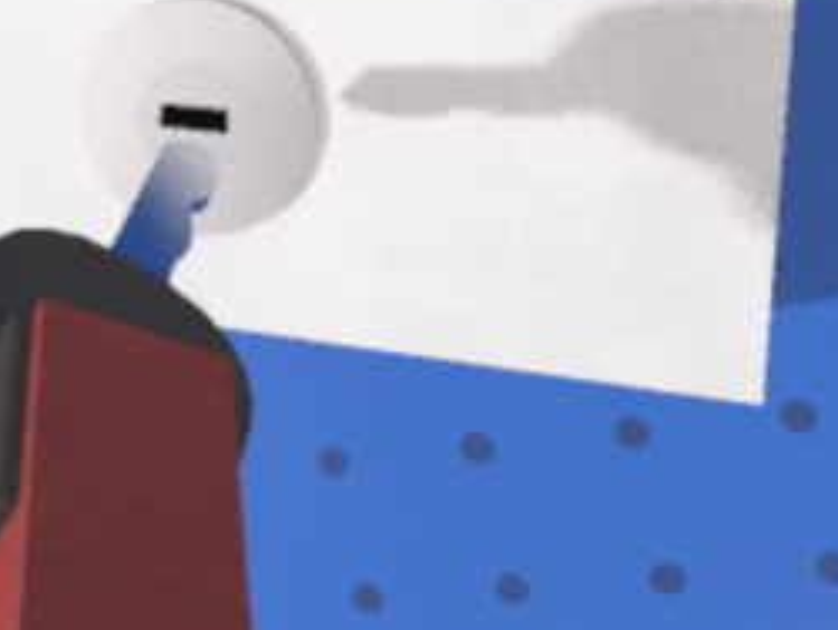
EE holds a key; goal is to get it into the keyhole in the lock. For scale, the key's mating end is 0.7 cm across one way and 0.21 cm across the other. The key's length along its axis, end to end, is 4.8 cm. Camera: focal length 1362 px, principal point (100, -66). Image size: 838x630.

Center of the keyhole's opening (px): (193, 118)
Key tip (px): (198, 152)
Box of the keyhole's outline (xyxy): [159, 102, 228, 133]
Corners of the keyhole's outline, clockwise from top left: (160, 102), (228, 109), (227, 133), (159, 127)
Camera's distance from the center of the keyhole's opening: 15.1 cm
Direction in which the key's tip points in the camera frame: [0.31, -0.38, 0.87]
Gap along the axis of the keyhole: 10 mm
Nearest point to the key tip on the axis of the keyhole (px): (169, 142)
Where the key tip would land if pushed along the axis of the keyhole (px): (220, 127)

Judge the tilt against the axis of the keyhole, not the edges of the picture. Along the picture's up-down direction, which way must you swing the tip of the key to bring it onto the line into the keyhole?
Downward

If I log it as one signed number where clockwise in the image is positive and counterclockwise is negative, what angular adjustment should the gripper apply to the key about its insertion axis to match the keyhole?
-30°

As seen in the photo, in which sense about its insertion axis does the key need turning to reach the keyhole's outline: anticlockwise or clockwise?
anticlockwise

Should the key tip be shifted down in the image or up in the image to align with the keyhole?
Up

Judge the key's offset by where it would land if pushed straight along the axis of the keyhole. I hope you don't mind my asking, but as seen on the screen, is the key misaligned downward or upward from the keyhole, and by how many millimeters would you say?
Downward, 1 mm
